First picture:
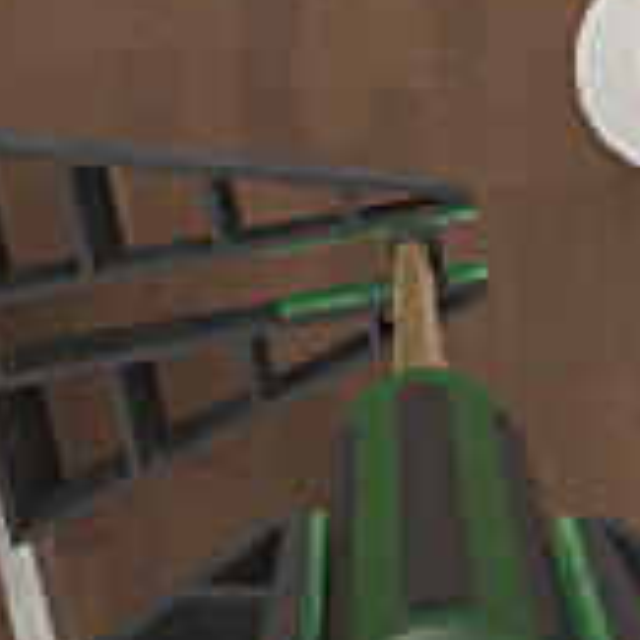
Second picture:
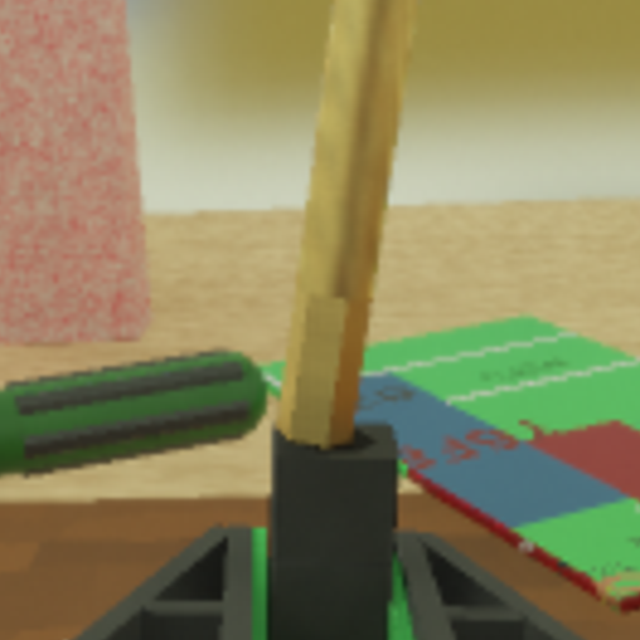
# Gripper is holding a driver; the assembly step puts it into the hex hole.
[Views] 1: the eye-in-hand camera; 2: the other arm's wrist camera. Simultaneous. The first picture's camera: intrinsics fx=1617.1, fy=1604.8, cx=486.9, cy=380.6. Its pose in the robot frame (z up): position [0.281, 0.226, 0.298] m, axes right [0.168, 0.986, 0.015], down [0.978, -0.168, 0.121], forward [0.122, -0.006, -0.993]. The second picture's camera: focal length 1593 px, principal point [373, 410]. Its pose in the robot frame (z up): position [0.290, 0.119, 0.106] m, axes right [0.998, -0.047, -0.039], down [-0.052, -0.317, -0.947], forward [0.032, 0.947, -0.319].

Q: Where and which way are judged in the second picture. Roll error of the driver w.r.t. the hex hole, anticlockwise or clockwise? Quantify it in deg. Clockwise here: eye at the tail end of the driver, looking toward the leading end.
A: Unclear from this view: probably between 38° clockwise and 8° clockwise. I'd look again from closer, or from another side.
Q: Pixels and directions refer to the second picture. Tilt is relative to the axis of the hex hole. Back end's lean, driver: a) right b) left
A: a
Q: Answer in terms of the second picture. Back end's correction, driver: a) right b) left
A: b
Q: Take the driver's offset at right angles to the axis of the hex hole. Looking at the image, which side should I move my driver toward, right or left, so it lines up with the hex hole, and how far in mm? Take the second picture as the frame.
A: Right, 1.5 mm
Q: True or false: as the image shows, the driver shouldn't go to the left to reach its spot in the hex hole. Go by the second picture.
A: True
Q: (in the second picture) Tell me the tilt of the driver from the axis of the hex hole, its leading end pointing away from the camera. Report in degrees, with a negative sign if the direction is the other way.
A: 0
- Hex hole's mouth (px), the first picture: [419, 264]
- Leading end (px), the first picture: [410, 256]
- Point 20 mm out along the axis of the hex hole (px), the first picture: [419, 286]
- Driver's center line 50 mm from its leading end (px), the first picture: [419, 357]
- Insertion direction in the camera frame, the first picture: [-0.05, -0.21, 0.98]
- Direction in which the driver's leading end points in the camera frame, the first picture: [-0.06, -0.30, 0.95]
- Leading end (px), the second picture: [313, 438]
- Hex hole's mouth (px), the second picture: [335, 439]
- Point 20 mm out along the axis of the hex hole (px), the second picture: [350, 133]
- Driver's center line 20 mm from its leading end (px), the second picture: [357, 131]
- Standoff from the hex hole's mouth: 0.03 cm
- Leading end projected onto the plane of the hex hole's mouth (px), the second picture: [312, 443]
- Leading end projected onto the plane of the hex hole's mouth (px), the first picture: [410, 255]
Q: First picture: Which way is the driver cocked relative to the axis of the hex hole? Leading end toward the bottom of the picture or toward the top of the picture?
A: Up
